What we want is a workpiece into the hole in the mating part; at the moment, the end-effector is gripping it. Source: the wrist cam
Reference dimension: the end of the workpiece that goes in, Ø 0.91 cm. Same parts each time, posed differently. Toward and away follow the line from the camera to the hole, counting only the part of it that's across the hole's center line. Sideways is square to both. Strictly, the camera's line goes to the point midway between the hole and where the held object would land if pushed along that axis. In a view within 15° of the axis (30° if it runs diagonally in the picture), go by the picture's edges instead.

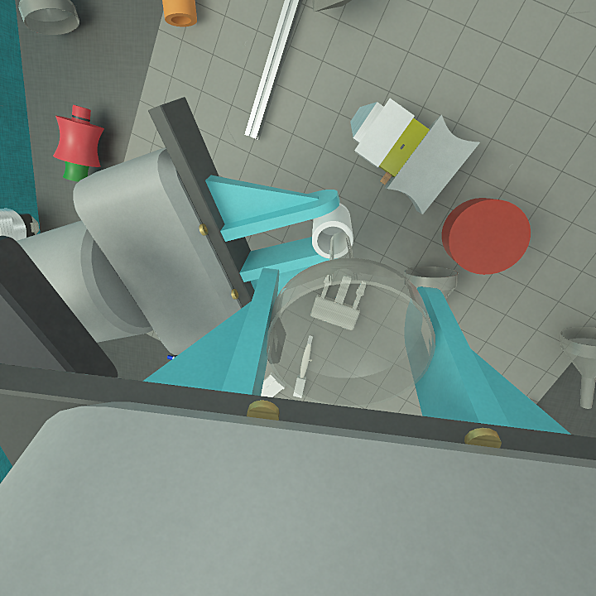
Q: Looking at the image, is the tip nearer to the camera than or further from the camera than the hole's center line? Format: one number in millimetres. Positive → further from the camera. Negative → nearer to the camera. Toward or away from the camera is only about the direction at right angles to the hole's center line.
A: -3.0
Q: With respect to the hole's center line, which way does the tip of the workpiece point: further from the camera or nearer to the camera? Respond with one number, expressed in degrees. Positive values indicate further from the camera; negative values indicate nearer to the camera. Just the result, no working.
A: 0.0
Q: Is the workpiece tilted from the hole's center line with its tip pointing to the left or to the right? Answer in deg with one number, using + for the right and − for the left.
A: 0.0
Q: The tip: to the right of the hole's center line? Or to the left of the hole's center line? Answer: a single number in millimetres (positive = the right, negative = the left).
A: 2.9
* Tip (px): (340, 241)
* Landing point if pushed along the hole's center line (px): (339, 233)
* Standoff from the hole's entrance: 7.3 mm

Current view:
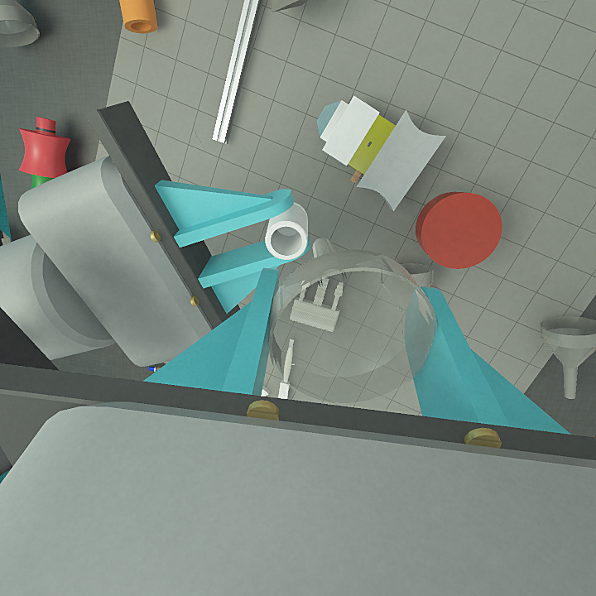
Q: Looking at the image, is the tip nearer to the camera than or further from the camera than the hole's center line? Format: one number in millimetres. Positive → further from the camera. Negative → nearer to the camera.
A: 0.7
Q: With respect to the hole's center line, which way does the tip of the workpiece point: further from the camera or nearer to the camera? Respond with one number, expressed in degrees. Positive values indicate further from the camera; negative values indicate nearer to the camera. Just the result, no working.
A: 3.7
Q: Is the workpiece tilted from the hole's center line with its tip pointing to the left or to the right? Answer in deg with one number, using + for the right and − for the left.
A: -4.9
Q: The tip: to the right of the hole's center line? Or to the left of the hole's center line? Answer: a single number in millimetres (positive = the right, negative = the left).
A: 13.8
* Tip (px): (322, 246)
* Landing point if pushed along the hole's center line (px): (321, 243)
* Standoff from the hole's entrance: 2.7 mm

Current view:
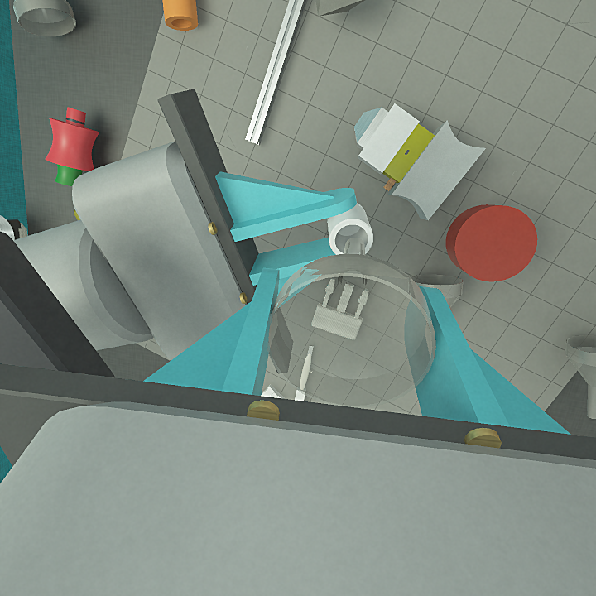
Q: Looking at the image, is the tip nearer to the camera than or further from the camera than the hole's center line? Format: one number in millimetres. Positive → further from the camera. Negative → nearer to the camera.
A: 2.6
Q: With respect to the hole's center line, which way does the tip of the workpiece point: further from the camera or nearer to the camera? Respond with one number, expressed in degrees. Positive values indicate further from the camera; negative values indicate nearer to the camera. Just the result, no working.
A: 2.5
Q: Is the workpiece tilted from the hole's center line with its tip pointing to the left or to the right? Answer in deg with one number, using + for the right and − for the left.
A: 6.7
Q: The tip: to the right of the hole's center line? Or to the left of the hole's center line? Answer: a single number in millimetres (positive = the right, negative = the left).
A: 0.7
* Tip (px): (354, 246)
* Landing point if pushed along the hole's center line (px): (354, 245)
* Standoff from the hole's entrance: 0.6 mm

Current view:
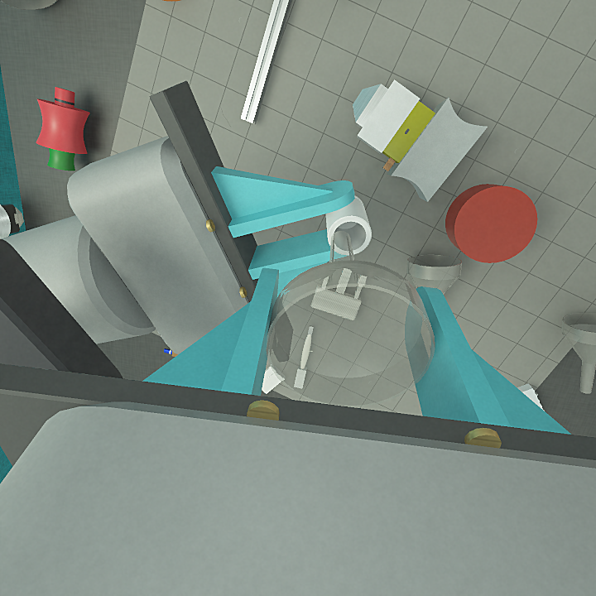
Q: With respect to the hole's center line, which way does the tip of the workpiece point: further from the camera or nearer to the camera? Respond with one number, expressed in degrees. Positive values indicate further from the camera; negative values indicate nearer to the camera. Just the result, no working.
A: 1.7
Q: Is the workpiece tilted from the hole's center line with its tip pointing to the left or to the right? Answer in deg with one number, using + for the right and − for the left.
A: 1.8
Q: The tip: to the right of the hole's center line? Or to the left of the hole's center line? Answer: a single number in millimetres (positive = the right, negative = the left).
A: -3.5
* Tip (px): (340, 239)
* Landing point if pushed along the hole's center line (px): (340, 238)
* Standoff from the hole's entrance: 1.1 mm

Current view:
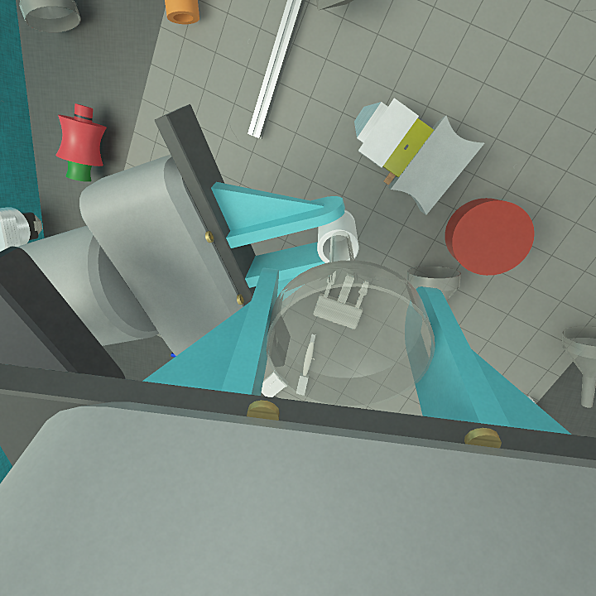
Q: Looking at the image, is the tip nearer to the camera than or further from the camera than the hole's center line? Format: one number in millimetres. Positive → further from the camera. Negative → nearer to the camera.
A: -7.2
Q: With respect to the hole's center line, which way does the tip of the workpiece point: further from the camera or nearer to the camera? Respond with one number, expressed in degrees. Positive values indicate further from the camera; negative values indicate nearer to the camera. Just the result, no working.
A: 0.0
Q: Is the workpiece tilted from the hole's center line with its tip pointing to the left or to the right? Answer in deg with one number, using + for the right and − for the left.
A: 0.0
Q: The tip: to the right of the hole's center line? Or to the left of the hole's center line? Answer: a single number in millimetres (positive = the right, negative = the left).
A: 1.2
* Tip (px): (340, 239)
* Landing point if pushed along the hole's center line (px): (340, 232)
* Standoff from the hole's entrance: 6.4 mm

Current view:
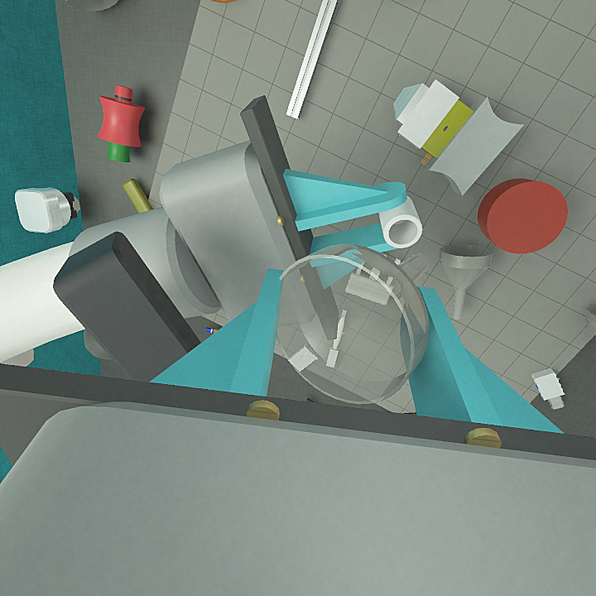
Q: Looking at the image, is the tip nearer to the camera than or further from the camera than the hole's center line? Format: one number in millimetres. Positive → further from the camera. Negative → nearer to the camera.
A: -3.4
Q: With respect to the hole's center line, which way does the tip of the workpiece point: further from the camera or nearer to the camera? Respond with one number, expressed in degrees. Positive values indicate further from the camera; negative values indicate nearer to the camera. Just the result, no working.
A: 25.1
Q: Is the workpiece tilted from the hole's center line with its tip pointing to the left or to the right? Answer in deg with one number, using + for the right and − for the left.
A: 23.2
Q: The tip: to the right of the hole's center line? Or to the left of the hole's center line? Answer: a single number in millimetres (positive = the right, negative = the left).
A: 2.4
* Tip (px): (419, 262)
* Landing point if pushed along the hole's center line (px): (406, 224)
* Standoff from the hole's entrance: 30.5 mm

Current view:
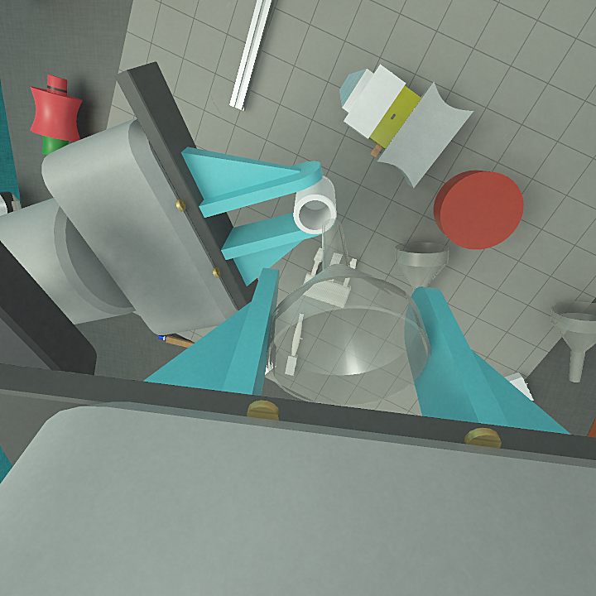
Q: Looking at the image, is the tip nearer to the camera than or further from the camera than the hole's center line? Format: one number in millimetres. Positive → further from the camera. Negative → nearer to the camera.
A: 1.5
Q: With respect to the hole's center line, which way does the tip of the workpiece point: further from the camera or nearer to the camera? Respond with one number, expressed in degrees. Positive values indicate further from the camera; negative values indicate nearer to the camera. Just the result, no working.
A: -6.2
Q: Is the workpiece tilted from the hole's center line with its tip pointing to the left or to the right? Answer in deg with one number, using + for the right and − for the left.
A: -2.2
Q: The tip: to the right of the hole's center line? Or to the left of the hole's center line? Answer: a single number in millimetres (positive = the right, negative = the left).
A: 6.2
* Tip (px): (331, 227)
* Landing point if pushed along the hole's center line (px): (331, 218)
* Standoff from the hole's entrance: 7.3 mm
